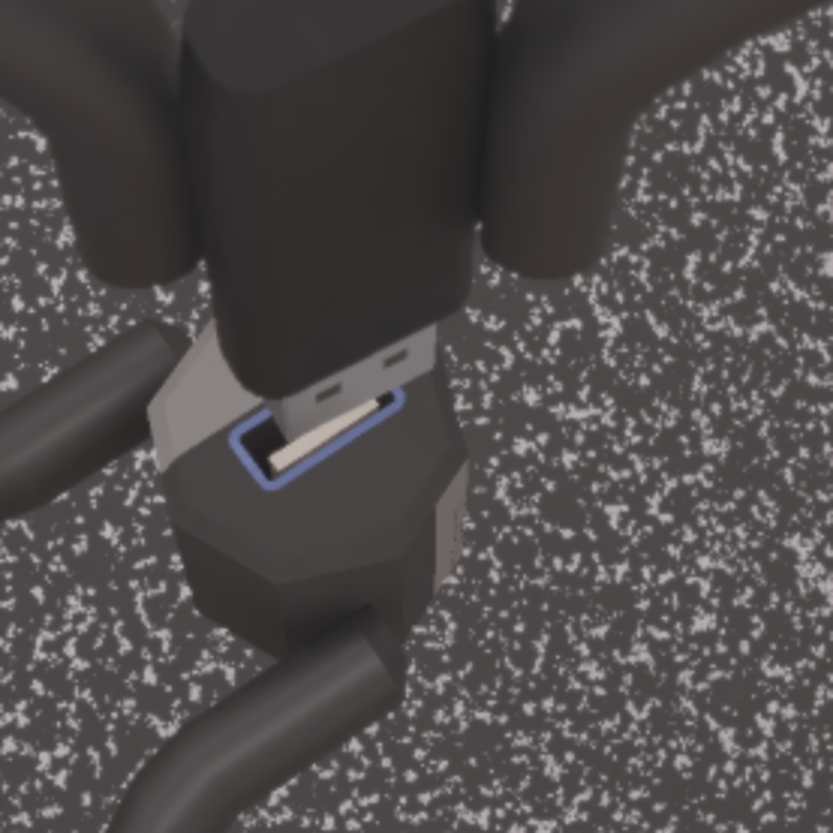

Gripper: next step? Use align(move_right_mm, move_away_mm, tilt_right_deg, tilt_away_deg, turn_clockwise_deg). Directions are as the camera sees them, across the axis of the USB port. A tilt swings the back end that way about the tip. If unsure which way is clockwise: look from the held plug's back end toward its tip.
align(-2.5, 3.9, -1, 2, -6)
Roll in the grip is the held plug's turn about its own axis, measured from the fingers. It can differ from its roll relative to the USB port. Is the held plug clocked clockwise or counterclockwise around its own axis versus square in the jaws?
counterclockwise
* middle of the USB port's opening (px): (317, 418)
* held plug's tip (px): (347, 380)
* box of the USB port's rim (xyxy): [236, 355, 398, 483]
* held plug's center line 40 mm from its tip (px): (340, 105)
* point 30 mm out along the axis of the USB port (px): (298, 241)
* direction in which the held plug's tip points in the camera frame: [-0.02, 0.37, 0.93]
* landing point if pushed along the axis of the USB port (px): (353, 461)
